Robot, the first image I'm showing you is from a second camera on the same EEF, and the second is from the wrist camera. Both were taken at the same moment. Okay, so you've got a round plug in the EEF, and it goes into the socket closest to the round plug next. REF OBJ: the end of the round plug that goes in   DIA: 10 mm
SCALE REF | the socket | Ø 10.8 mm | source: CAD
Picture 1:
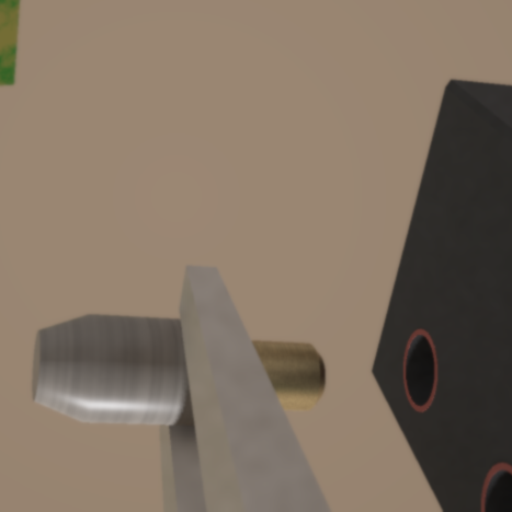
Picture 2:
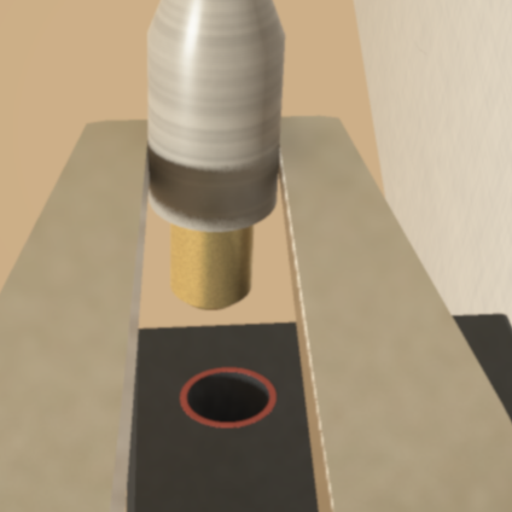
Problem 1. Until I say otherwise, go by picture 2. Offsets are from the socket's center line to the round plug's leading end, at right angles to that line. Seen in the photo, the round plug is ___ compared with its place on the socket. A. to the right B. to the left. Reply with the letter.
B
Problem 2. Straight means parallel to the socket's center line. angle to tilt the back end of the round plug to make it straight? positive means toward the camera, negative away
-3.6°
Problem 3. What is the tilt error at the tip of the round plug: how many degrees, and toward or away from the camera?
3.6° away from the camera
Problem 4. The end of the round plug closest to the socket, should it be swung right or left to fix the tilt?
It should be swung right.
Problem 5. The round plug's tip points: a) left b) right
a
